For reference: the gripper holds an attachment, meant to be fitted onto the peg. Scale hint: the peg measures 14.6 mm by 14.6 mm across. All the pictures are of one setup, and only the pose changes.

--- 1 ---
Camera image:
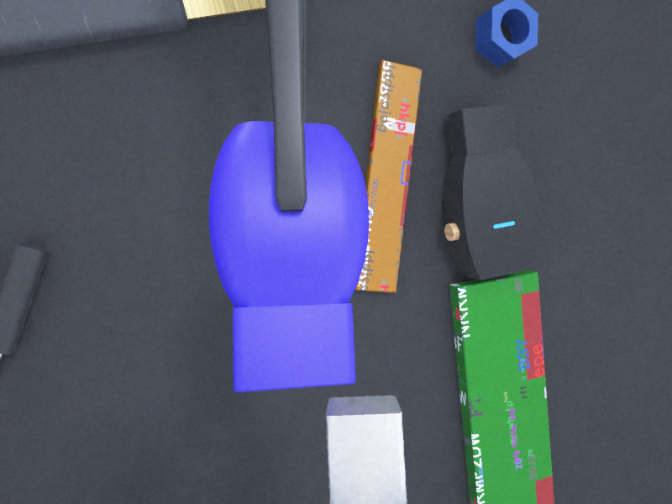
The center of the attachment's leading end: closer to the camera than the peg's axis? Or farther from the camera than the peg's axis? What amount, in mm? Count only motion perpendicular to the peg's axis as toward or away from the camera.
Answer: Farther, 1.5 mm
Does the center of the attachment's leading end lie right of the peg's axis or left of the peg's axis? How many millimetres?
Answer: Left, 14.6 mm
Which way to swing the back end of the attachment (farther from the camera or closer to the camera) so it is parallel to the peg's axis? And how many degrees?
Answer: Closer, 3°
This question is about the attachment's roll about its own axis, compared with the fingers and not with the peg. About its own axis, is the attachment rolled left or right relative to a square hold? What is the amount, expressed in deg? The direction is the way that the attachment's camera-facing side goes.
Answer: Right, 8°
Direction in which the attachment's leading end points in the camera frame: [0.04, 0.99, -0.15]

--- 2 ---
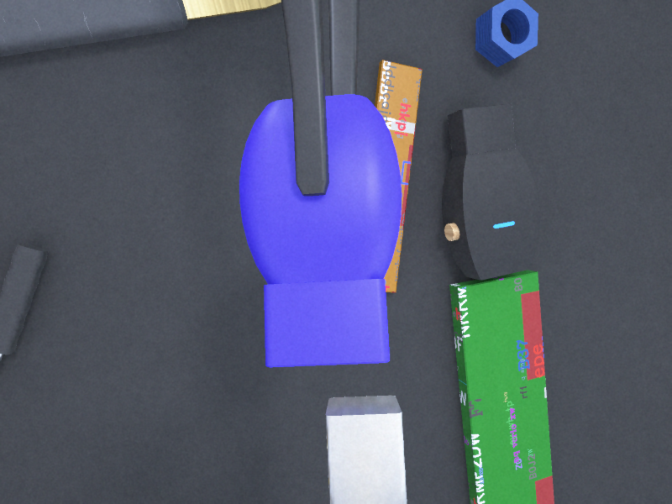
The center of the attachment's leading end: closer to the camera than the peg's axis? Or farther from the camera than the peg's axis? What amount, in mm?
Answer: Closer, 0.9 mm
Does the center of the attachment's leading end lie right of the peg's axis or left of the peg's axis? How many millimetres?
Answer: Left, 5.9 mm
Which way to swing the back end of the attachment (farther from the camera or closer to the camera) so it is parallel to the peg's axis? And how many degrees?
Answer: Closer, 4°
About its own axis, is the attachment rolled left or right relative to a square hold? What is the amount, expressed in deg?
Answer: Right, 7°
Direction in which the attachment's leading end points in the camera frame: [0.05, 0.99, -0.15]

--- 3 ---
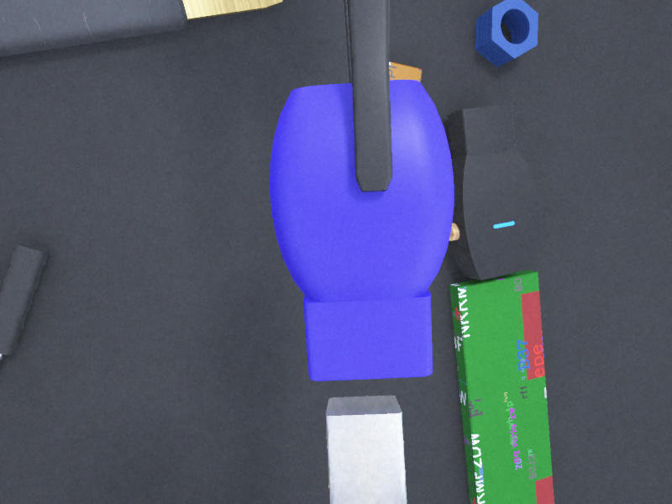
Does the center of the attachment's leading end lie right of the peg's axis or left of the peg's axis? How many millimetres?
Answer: Right, 1.7 mm
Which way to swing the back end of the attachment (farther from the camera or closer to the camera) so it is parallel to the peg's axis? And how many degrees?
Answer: Farther, 16°
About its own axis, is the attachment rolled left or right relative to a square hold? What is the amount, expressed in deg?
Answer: 0°
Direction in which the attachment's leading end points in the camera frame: [0.06, 0.98, 0.18]

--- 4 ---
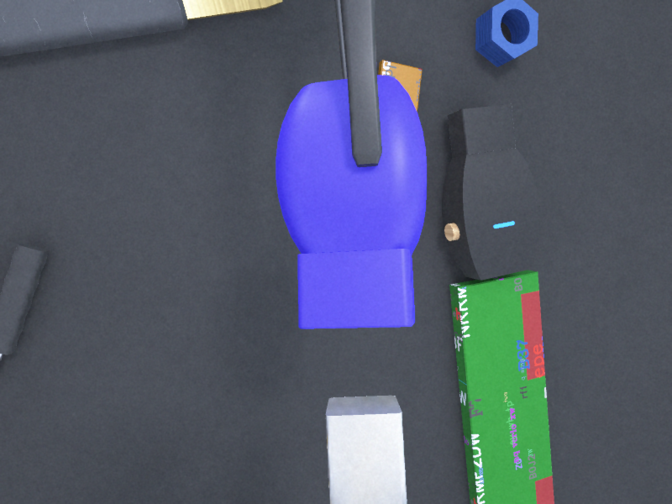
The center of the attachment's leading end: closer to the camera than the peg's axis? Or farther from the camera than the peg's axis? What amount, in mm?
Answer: Farther, 5.4 mm
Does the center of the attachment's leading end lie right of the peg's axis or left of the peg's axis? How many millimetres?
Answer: Right, 0.6 mm
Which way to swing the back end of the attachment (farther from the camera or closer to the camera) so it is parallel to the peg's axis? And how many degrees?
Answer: Closer, 2°
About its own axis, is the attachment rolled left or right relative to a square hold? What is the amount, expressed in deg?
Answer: Left, 9°
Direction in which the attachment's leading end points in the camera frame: [0.03, 0.99, -0.13]

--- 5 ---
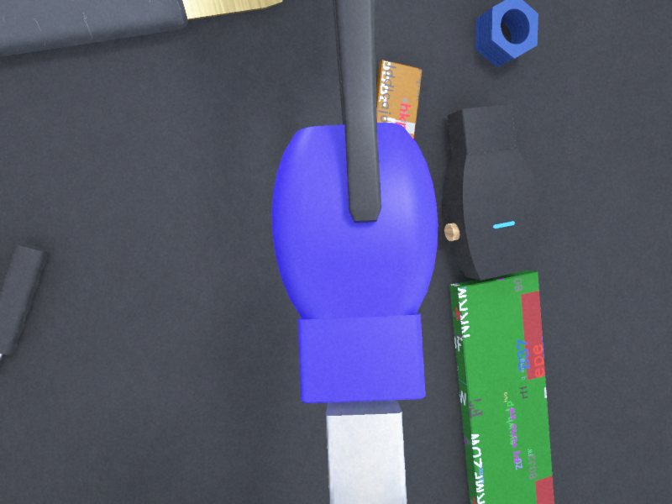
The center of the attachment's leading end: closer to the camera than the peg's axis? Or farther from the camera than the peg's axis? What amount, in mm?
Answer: 0.0 mm
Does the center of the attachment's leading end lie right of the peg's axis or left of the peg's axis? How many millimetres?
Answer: 0.0 mm
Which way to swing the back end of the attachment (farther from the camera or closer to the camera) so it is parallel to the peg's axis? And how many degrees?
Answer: 0°
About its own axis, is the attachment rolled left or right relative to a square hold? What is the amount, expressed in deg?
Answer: 0°
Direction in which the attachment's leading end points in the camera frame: [0.05, 1.00, -0.09]

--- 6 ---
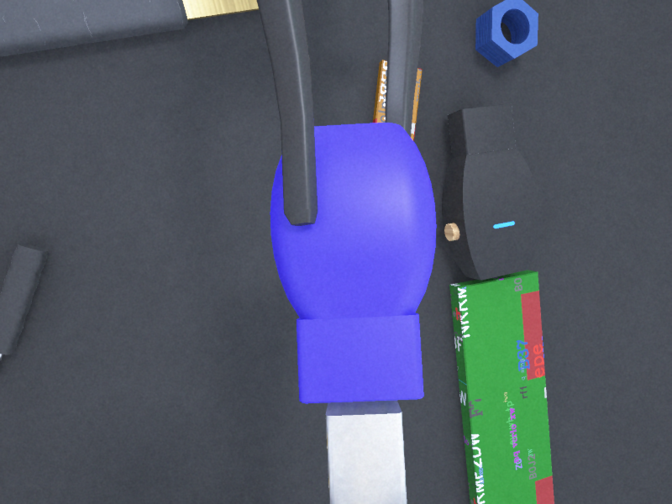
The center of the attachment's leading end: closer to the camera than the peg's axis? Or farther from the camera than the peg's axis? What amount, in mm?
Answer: 0.0 mm
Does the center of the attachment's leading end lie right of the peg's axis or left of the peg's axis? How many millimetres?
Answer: Left, 0.3 mm
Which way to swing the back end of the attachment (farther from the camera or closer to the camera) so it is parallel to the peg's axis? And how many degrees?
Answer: 0°
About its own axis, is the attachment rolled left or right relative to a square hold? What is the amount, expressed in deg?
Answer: Right, 30°
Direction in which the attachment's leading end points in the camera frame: [0.05, 1.00, -0.09]

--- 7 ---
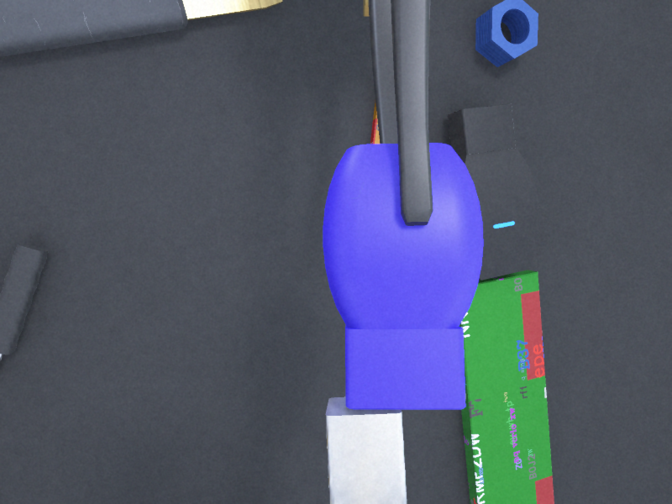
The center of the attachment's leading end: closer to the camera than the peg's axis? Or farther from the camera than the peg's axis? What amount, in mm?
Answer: Farther, 4.7 mm
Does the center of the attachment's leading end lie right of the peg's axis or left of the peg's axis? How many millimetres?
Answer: Right, 7.9 mm
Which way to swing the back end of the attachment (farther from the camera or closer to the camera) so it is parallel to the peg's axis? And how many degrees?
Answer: 0°
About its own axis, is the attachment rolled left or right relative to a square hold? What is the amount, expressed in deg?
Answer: 0°
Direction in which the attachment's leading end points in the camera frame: [0.01, 1.00, -0.08]

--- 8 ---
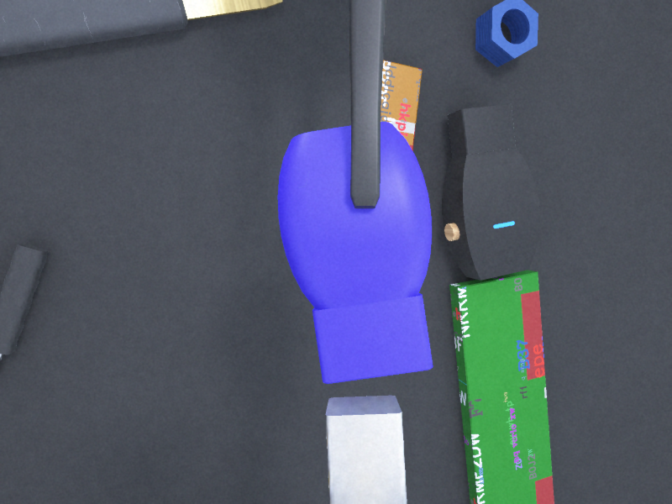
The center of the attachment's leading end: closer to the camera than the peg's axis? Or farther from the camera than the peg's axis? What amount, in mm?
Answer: Farther, 9.8 mm
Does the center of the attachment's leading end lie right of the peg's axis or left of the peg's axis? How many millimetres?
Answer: Right, 3.1 mm
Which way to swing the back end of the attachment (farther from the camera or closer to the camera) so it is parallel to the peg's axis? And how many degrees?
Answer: Farther, 4°
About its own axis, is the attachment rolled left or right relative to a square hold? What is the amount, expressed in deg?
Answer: Left, 1°
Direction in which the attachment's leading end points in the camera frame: [0.14, 0.99, -0.02]
